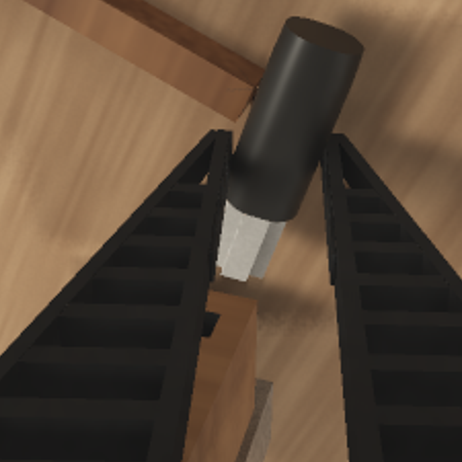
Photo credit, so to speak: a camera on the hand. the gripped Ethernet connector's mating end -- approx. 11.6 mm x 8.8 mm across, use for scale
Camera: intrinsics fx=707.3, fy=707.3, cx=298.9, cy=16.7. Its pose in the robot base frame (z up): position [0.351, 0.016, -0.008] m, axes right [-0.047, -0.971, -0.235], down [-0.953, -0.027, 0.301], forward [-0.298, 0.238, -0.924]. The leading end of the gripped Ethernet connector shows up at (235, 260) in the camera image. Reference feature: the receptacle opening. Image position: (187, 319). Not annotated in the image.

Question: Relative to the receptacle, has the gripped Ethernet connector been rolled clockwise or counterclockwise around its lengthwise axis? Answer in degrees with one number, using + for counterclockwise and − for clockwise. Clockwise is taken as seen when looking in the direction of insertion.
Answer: 14

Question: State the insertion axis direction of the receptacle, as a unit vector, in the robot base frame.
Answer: [-1.00, 0.09, 0.00]

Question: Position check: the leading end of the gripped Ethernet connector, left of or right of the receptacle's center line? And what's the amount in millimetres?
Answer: 9.5 mm right

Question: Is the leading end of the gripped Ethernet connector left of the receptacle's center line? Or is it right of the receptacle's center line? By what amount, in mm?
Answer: 9.5 mm right

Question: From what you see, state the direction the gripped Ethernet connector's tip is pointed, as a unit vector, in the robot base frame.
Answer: [-0.92, 0.38, 0.05]

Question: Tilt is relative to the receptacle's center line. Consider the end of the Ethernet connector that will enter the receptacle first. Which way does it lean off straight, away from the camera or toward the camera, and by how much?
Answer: Away from the camera, 3°

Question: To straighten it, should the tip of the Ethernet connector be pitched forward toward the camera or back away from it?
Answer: The tip should be pitched forward toward the camera.

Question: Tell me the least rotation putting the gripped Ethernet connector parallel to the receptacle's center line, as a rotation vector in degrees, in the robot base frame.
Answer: [0, -3, 17]

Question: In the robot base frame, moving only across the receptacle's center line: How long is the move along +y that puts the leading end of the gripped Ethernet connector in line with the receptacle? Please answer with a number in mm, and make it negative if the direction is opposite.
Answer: 8.9

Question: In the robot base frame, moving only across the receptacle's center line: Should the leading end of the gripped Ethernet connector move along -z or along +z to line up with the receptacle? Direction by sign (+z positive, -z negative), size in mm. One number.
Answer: 3.1
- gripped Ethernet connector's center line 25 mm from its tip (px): (276, 156)
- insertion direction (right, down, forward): [-0.04, 0.95, 0.32]
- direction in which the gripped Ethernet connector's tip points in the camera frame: [-0.34, 0.89, 0.32]
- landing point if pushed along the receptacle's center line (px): (234, 318)
